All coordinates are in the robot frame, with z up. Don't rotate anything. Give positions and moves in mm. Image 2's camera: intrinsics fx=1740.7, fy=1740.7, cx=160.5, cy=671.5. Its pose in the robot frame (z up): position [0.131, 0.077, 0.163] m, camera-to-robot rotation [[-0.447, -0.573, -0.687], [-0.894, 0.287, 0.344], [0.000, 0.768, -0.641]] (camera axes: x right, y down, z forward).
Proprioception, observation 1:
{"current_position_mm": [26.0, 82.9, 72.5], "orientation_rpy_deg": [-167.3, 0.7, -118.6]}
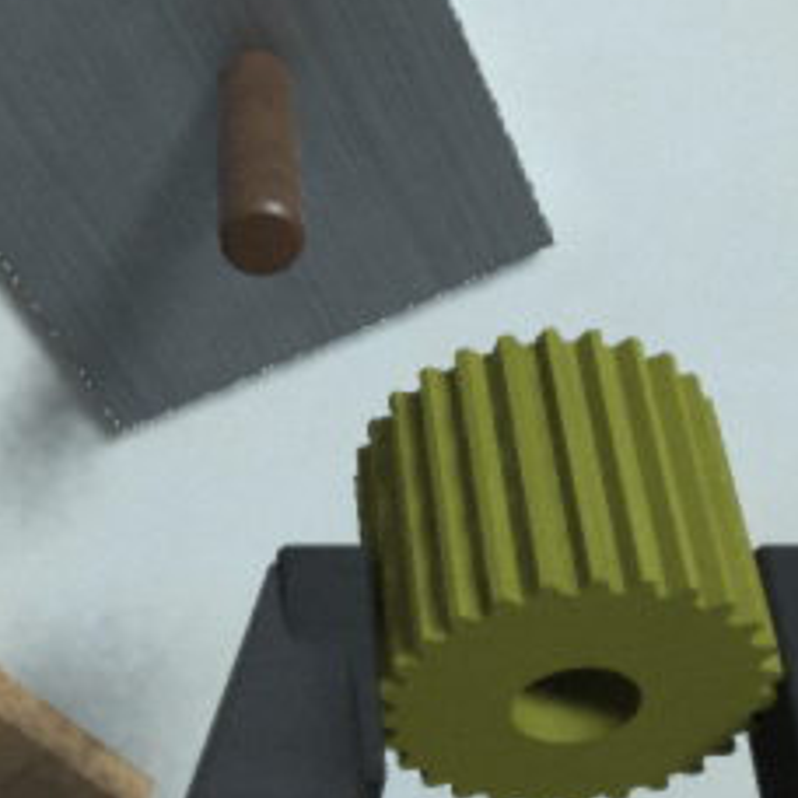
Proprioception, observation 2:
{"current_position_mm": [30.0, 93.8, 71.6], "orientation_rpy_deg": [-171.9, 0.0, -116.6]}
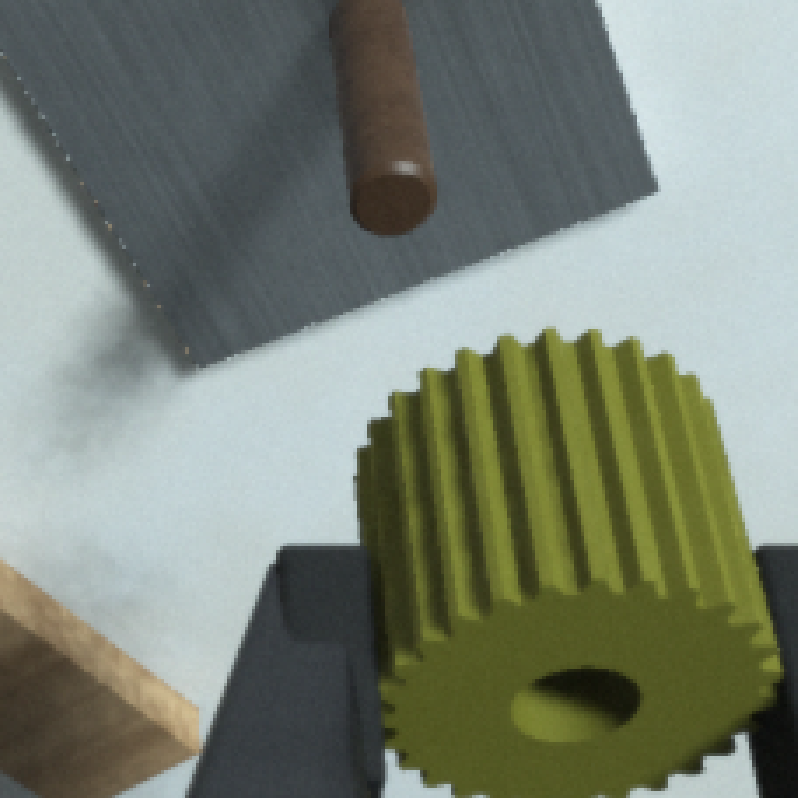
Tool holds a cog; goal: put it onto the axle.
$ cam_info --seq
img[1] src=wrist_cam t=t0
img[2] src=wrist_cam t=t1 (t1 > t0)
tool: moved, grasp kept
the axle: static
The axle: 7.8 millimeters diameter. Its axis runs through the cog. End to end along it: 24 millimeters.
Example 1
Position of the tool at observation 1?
[26.0, 82.9, 72.5]

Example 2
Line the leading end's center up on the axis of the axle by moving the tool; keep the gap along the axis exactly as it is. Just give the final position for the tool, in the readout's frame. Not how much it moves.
[38.6, 99.9, 71.6]
